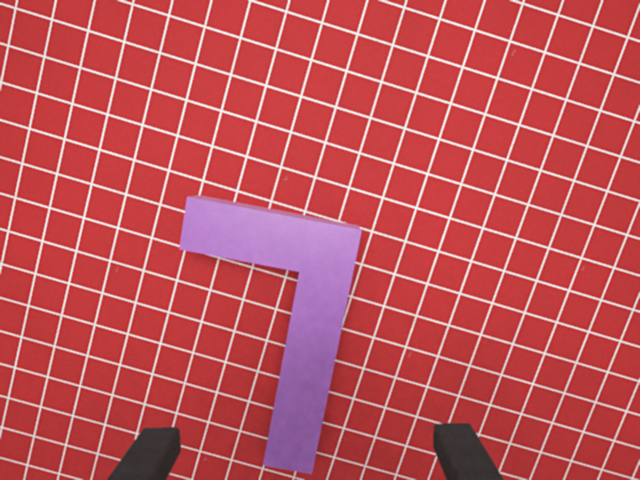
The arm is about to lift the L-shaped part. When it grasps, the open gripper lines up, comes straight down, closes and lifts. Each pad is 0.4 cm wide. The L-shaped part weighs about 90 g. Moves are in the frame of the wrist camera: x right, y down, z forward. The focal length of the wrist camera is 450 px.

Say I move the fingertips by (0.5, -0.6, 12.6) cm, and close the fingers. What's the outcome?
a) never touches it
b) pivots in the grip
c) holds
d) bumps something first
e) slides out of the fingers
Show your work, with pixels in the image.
Open fingertips: (264, 323) and (382, 321)
Their height above the table: 0.5 cm
Way in: clear.
The fingers overlap it by 1.6 cm from their tips.
Width at the pads: 2.6 cm
Once gripped, the pads press on it about 10° from head-on.
Weight: about 90 g
Center of mass: (291, 310), 1.4 cm horizontally from the middle of where it's gripped
The pads can hold that.
Answer: c

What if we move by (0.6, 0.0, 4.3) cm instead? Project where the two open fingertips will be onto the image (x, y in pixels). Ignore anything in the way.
(237, 383) and (418, 380)

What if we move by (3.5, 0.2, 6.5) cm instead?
(321, 370) and (480, 367)

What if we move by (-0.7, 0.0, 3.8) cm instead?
(194, 389) and (382, 386)

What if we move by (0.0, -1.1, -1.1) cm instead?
(165, 412) and (445, 408)
